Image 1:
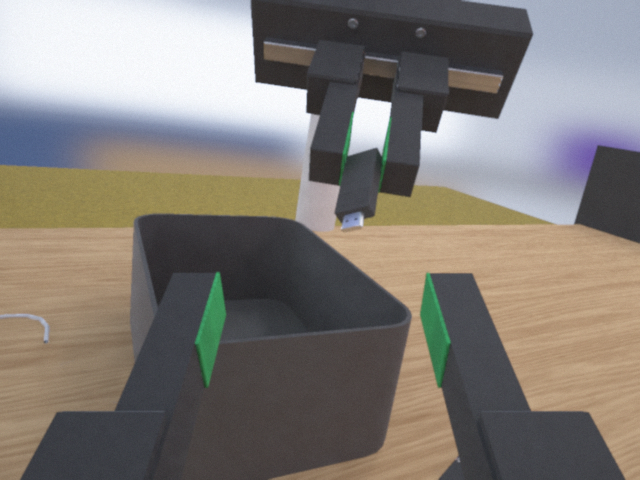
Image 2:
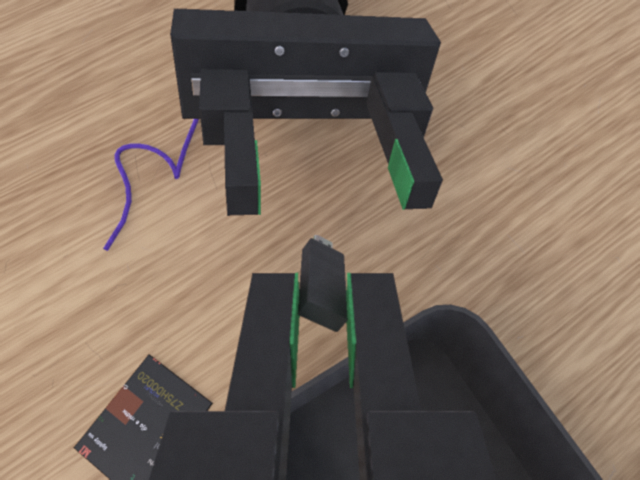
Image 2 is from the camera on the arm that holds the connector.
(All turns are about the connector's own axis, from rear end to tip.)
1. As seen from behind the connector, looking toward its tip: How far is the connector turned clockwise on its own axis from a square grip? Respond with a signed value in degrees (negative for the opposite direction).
31

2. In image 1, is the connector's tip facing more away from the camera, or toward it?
Toward

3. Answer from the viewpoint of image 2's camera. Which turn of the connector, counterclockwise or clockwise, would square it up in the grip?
Counterclockwise
